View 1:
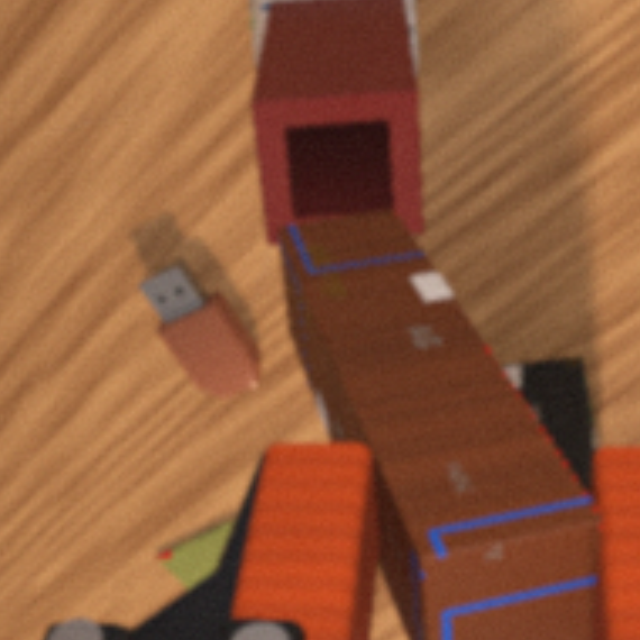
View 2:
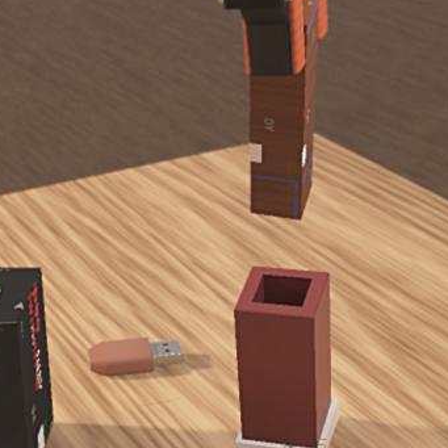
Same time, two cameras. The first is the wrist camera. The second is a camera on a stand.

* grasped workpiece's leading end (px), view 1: (340, 271)
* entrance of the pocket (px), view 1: (340, 169)
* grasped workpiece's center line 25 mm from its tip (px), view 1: (382, 353)
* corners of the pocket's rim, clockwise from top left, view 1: (283, 127), (389, 119), (394, 211), (293, 219)
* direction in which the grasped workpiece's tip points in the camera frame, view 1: [-0.32, -0.58, 0.75]
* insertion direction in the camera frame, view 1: [-0.12, -0.68, 0.72]
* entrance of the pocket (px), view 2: (282, 290)
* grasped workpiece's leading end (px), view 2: (281, 200)
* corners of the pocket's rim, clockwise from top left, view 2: (262, 274), (312, 278), (302, 307), (251, 302)
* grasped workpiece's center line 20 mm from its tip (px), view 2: (282, 152)
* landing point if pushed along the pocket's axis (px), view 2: (284, 290)
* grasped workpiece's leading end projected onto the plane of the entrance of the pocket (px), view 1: (339, 165)
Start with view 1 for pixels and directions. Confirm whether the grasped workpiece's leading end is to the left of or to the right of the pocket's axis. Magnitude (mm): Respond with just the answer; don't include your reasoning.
0.0 mm
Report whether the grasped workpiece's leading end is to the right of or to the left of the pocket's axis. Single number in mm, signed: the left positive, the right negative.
0.0
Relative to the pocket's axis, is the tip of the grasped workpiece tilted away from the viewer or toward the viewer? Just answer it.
away
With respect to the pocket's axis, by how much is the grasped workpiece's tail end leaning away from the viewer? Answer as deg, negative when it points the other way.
-6
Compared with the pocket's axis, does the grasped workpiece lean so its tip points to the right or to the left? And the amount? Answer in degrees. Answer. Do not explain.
11° left
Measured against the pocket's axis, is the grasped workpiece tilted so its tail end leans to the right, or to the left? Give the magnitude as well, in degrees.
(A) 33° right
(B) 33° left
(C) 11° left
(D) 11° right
D
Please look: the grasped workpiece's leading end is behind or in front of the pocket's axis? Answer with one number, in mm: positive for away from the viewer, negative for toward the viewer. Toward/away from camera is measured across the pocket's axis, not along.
-0.8
